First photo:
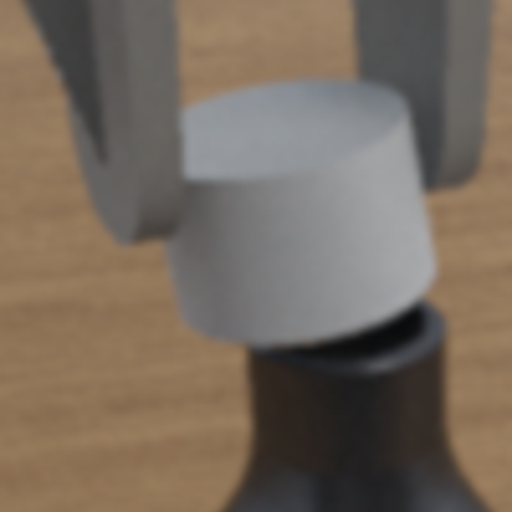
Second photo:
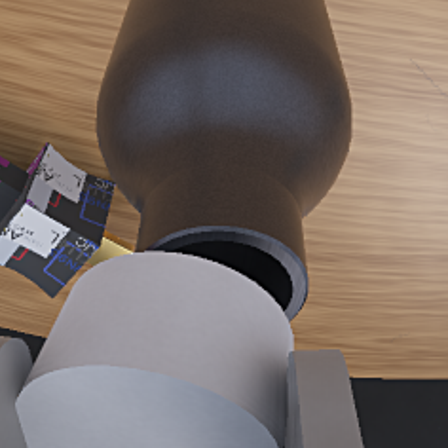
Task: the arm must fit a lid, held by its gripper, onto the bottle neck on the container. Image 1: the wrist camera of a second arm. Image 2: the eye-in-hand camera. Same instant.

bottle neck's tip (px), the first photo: (345, 322)
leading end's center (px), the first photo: (307, 289)
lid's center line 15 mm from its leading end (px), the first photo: (280, 154)
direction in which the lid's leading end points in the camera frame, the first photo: [0.11, 0.85, 0.51]
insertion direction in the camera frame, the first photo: [-0.03, 0.85, 0.53]
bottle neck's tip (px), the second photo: (219, 292)
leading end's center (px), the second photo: (177, 335)
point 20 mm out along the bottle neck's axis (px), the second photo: (215, 424)
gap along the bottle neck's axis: 5.7 mm
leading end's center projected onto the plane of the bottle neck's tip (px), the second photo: (180, 301)
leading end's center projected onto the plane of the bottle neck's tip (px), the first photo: (310, 338)
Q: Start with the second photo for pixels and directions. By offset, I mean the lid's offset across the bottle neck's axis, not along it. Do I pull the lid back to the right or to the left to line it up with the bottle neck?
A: right
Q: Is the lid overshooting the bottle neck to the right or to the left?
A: left
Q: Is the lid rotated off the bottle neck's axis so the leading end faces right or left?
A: right
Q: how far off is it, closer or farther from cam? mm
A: farther, 2.3 mm
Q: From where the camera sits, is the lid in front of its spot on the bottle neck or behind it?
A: behind
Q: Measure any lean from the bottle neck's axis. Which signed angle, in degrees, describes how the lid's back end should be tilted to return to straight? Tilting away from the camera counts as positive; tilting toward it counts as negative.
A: +4°
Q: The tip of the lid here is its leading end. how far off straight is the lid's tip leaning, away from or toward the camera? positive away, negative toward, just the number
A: +4°
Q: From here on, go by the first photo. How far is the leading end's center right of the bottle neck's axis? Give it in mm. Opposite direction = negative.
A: -3.8
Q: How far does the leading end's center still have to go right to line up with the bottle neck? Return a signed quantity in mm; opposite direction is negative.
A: 3.8
